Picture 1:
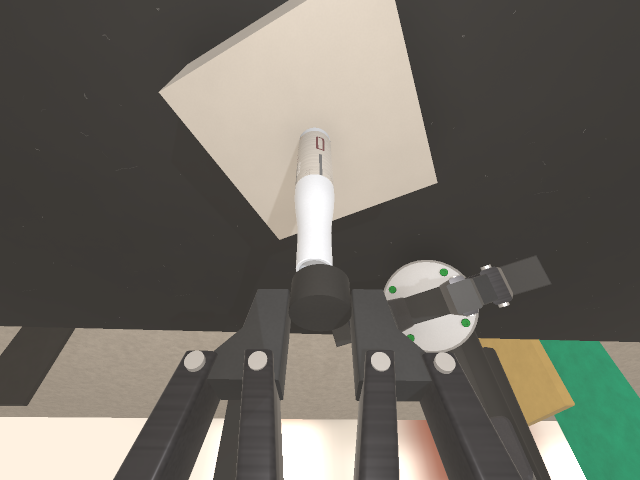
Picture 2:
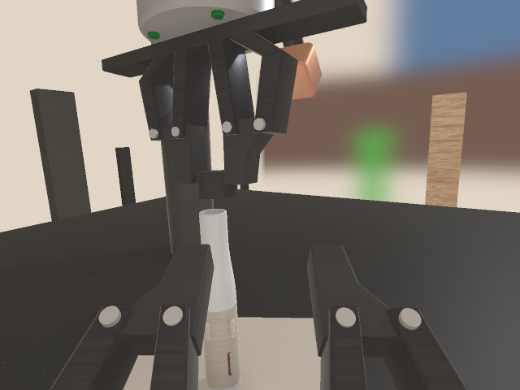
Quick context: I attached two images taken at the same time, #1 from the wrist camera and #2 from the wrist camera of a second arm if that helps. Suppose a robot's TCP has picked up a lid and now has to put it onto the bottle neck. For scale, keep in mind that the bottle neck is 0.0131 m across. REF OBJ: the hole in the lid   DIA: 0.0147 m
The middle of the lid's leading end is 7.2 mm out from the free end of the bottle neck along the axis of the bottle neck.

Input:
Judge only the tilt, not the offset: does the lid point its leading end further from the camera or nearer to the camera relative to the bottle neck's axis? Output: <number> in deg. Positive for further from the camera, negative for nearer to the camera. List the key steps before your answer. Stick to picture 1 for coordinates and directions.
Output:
If it were straight, the lid would be seen about 53° from end-on
It's seen about 50° from end-on
Its back end leans 53 - 50 = 3° nearer to the camera, so its leading end points further from the camera
Final answer: 3
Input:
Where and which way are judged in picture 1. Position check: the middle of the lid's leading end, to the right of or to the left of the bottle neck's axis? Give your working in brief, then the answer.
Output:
Leading end at (320, 283), bottle neck at (314, 270)
Gap along the axis ≈ 7.2 mm
Pushed straight on, it lands at (320, 266)
Its miss has a component of 5.9 px to the right
Scale that way ≈ 2.86 px/mm
Offset = 5.9 / 2.86 = 2.1 mm
Final answer: right
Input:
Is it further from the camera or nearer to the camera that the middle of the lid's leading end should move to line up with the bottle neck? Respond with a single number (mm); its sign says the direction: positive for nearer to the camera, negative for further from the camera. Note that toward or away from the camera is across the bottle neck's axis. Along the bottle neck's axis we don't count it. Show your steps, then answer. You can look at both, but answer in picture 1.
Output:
Picture 1: leading end at (320, 283), bottle neck at (314, 270)
Picture 2: leading end at (218, 196), bottle neck at (212, 211)
Let g be the gap along the axis, d the offset away from picture 1's camera, and s the offset to the right in picture 1
s ≈ 2.1 mm
In picture 1 it looks 4.2 mm out along the axis: 0.78 g + 0.63 d - 0.01 s = 4.2
In picture 2 it looks 7.1 mm out along the axis: 0.97 g - 0.18 d - 0.15 s = 7.1
Solving: g = 7.2 mm, d = -2.2 mm
Final answer: -2.2
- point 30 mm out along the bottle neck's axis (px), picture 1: (314, 353)
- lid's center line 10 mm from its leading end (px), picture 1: (320, 308)
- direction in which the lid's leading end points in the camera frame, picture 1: [0.01, -0.67, 0.74]
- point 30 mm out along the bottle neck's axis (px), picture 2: (208, 148)
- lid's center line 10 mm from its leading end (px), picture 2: (217, 175)
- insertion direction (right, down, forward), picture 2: [0.03, 0.98, 0.19]
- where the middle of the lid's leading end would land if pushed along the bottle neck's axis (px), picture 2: (219, 211)
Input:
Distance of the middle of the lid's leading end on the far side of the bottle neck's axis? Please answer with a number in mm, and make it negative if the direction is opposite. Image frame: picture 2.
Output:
0.4
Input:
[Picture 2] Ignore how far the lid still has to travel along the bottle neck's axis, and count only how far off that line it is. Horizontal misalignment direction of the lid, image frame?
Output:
right
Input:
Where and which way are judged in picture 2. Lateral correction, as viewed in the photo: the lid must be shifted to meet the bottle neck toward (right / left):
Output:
Left
